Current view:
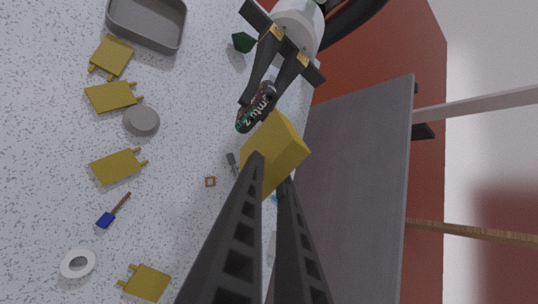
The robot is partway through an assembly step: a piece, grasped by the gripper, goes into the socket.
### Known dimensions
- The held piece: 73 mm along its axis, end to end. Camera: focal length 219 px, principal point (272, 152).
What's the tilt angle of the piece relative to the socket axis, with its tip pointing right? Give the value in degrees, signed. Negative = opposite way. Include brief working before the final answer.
Tip at (261, 127)
50 mm back along its center line: (269, 155)
If it were straight, that would be at (263, 162)
The difference has a component of 5.8 px right
At about 1.69 px/mm, that's 5.8 / 1.69 = 3.4 mm
Its back end leans asin(3.4 / 50) = 4° that way, so its tip points left
Answer: -4
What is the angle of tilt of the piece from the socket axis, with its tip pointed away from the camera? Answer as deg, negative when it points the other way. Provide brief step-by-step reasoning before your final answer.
Tip at (261, 127)
50 mm back along its center line: (269, 155)
If it were straight, that would be at (263, 162)
The difference has a component of 6.6 px towards the camera
At about 1.42 px/mm, that's 6.6 / 1.42 = 4.6 mm
Its back end leans asin(4.6 / 50) = 5° that way, so its tip points away from the camera
Answer: 5
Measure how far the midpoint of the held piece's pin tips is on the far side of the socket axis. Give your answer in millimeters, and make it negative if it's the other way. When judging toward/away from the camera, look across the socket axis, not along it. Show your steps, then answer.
Tip at (261, 127), socket at (259, 109)
Gap along the axis ≈ 29.4 mm
Pushed straight in, it lands at (261, 114)
Its miss has a component of 4.8 px away from the camera
Scale that way ≈ 1.06 px/mm
Offset = 4.8 / 1.06 = 4.5 mm
Answer: 4.5
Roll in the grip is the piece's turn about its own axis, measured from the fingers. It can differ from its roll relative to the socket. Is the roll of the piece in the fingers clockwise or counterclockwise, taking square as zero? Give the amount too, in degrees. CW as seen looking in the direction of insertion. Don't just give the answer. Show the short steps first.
Across its tip, its midline runs from (249, 141) to (274, 112)
Square in the fingers, that would run from (249, 141) to (274, 112)
So it's rolled about 0°
Answer: 0 degrees
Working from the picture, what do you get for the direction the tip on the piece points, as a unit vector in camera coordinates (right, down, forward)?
[-0.13, -0.42, 0.90]
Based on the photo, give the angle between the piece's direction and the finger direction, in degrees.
12 degrees
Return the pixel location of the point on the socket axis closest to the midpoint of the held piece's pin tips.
(260, 122)
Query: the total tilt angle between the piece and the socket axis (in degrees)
7 degrees
